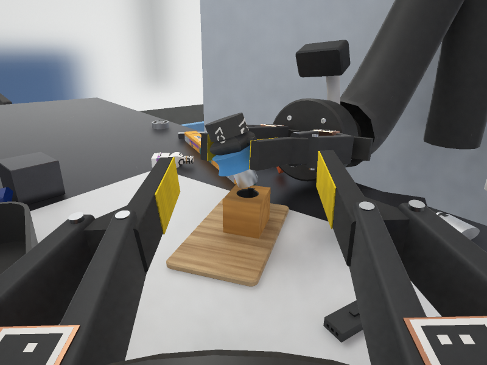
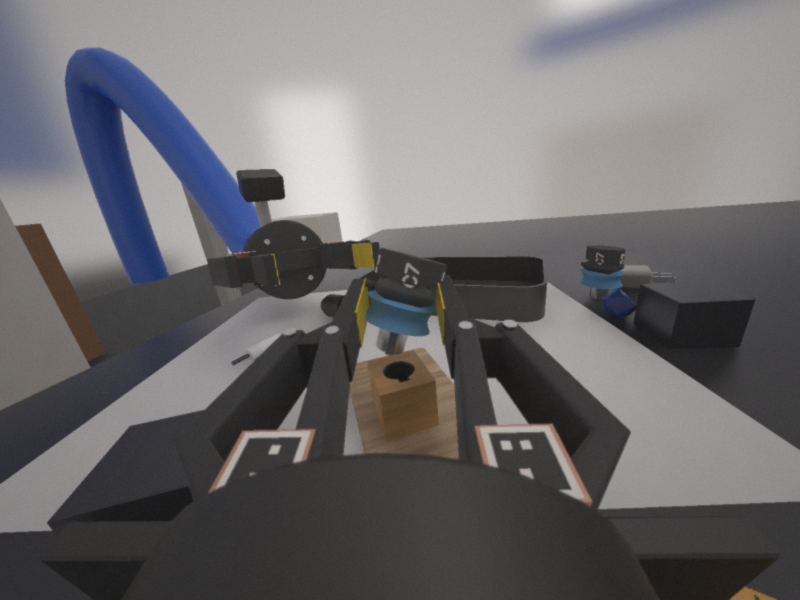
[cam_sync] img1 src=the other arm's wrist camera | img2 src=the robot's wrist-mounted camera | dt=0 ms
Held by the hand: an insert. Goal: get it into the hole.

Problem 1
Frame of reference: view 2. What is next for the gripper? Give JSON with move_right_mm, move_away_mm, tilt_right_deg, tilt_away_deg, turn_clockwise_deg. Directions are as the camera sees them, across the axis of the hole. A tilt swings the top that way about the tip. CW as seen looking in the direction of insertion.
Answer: {"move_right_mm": 3.3, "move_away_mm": -5.3, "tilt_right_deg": -21, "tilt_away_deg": -7, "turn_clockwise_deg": -19}

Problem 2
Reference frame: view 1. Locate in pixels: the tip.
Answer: [248, 183]

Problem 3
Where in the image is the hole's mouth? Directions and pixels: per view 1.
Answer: [247, 193]

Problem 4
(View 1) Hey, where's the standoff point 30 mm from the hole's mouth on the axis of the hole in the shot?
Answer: [248, 153]

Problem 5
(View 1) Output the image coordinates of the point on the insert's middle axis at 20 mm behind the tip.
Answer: [238, 157]

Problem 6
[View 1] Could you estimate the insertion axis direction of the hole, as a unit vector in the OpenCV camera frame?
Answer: [-0.01, 0.93, 0.37]

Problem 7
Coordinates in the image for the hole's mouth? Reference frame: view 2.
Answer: [398, 369]

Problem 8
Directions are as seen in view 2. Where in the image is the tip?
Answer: [389, 348]

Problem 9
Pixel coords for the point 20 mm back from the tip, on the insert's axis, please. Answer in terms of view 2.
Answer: [399, 311]

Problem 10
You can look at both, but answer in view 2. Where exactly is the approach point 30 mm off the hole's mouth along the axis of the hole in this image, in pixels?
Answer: [392, 315]

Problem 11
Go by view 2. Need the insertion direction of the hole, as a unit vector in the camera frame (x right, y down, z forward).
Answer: [0.10, 0.93, 0.34]

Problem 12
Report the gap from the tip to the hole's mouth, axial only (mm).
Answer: 10

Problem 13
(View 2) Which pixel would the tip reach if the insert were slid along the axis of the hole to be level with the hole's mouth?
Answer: [391, 365]

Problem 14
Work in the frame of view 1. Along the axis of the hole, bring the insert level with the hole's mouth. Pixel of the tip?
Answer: [248, 196]
